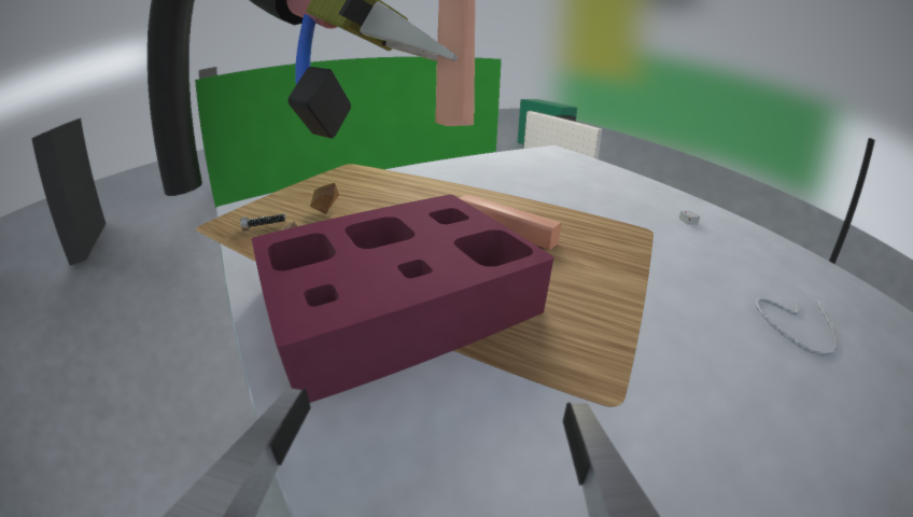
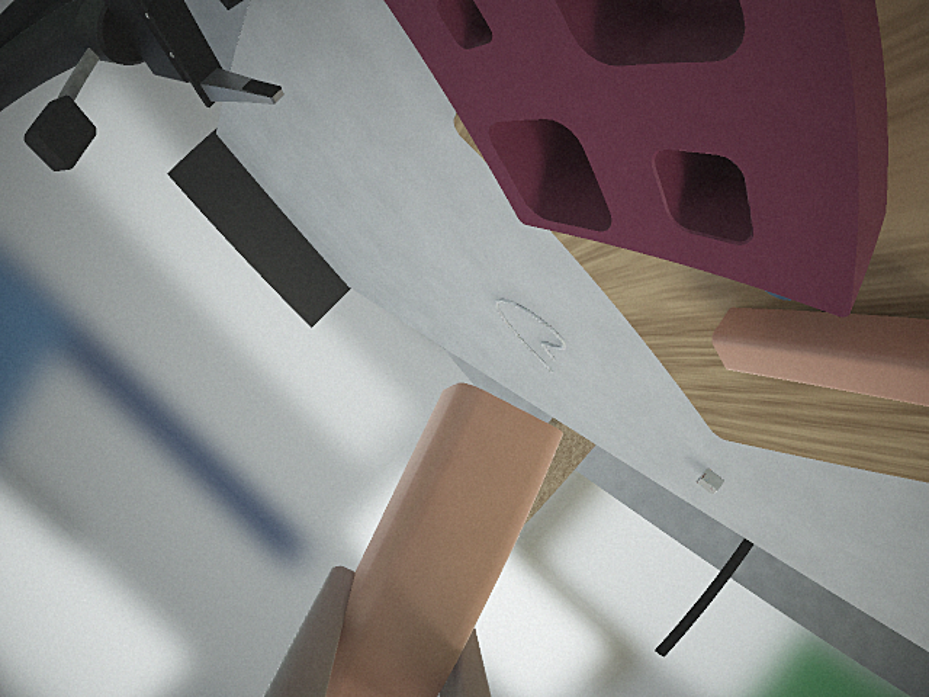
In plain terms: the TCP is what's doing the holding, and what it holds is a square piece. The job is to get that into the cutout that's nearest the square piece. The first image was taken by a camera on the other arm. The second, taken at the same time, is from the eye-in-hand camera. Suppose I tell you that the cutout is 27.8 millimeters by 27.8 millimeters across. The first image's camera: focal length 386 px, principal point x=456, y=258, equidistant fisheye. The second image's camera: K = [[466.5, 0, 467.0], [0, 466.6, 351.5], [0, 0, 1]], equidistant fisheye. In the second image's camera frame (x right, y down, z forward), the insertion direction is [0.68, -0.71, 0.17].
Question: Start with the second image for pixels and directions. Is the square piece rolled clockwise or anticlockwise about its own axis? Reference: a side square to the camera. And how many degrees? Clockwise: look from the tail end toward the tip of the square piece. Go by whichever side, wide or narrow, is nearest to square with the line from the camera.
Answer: clockwise, 15°
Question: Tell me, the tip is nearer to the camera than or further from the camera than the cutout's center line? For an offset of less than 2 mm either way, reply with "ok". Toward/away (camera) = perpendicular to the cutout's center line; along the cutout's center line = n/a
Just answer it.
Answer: further
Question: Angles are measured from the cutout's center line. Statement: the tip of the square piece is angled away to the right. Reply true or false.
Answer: false
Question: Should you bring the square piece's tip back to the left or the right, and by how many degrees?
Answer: The right, 18°
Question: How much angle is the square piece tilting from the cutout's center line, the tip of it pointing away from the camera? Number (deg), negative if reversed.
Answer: 4
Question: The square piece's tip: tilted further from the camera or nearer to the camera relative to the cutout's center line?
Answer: further
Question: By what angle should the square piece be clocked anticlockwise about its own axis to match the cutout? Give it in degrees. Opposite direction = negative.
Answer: -35
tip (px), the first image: x=454, y=123
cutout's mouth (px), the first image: x=448, y=215
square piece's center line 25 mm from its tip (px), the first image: x=455, y=91
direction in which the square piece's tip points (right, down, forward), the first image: [-0.02, 0.98, 0.19]
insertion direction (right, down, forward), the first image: [-0.03, 0.87, 0.50]
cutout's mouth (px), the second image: x=702, y=197
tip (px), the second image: x=499, y=412
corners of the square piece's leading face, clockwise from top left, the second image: x=439, y=392, x=464, y=379, x=570, y=435, x=526, y=436
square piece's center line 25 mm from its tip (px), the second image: x=450, y=517
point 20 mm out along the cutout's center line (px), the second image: x=666, y=241
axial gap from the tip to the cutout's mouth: 79.0 mm
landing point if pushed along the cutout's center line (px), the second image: x=688, y=196
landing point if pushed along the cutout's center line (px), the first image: x=452, y=217
